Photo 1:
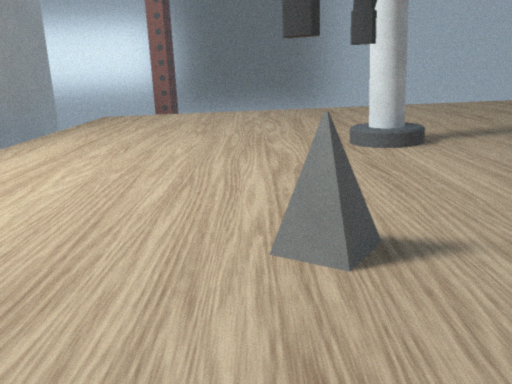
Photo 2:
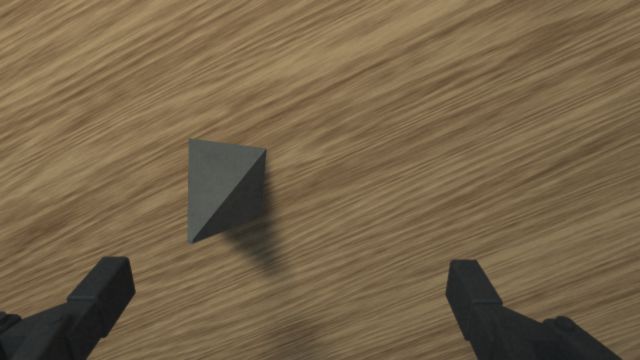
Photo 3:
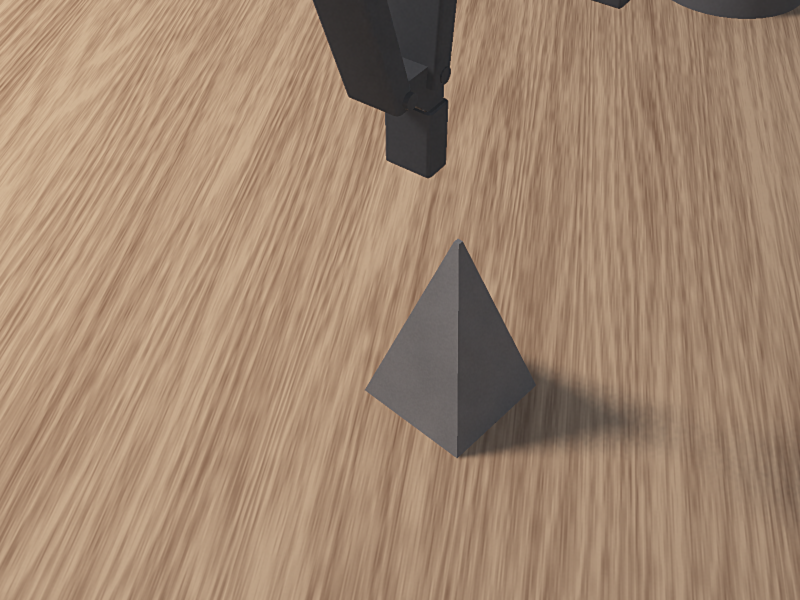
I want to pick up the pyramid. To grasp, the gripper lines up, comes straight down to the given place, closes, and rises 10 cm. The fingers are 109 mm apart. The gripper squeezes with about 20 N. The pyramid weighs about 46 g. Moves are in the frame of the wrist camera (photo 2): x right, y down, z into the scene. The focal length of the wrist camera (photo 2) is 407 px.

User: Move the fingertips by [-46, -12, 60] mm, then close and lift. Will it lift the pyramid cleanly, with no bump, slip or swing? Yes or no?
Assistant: Yes

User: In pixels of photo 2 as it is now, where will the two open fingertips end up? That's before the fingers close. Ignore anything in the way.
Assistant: [95, 222] and [316, 224]

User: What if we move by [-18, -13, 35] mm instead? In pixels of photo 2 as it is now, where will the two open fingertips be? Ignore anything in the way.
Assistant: [129, 226] and [381, 228]

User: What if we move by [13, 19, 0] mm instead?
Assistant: [170, 329] and [484, 332]

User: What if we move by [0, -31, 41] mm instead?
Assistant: [175, 184] and [418, 186]

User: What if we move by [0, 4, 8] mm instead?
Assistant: [143, 282] and [440, 284]

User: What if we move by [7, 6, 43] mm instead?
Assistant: [192, 266] and [433, 268]

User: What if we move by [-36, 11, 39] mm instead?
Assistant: [93, 280] and [338, 282]

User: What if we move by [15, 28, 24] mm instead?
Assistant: [196, 329] and [464, 331]

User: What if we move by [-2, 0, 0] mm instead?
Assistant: [126, 275] and [441, 278]
